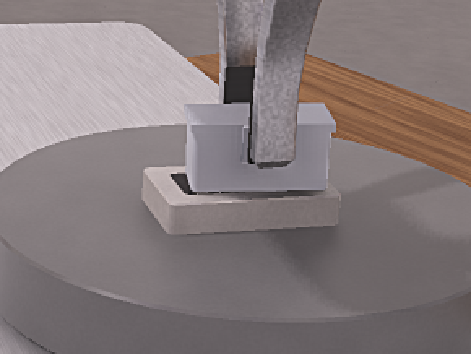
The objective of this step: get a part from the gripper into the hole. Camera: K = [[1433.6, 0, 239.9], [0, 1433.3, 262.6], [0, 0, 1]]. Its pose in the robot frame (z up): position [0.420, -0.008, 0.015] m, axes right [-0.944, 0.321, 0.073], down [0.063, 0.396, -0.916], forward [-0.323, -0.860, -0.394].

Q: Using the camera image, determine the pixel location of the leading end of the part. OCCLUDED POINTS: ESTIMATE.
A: (255, 180)
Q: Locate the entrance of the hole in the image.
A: (241, 181)
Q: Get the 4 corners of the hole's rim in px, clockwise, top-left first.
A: (168, 173), (294, 168), (315, 188), (185, 195)
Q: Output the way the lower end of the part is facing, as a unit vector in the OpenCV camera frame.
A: [-0.05, 0.90, 0.43]
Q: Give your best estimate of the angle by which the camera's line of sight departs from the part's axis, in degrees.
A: 68.1 deg
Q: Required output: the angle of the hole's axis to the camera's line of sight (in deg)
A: 70.1 deg
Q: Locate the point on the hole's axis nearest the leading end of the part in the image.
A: (242, 175)
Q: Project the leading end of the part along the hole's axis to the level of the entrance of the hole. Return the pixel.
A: (255, 186)
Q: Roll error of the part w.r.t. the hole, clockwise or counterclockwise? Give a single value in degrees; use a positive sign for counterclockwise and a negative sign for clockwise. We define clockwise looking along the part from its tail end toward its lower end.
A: -10.4
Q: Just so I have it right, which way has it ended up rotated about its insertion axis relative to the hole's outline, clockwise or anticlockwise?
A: Clockwise
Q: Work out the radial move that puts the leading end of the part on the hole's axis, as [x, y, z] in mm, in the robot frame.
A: [2.1, -3.8, 0.0]
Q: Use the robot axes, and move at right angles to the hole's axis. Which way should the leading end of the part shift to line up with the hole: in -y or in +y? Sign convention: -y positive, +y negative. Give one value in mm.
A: 3.8
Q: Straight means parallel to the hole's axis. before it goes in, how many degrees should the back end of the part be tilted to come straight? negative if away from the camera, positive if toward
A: -2.0°
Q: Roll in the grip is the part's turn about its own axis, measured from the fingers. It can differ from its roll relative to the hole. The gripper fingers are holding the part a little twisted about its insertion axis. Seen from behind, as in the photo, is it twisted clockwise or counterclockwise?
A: Clockwise
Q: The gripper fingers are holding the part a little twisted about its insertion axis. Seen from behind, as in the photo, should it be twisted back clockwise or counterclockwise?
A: Counterclockwise
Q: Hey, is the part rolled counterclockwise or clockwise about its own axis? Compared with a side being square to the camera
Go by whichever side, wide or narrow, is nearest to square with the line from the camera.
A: Counterclockwise
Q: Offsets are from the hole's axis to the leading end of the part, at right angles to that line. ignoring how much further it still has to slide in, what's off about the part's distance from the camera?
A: it's too close
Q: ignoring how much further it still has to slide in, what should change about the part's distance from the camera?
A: make it farther
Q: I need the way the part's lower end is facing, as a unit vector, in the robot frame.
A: [-0.04, -0.02, -1.00]
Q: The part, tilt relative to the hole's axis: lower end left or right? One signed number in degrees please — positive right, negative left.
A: 1.4
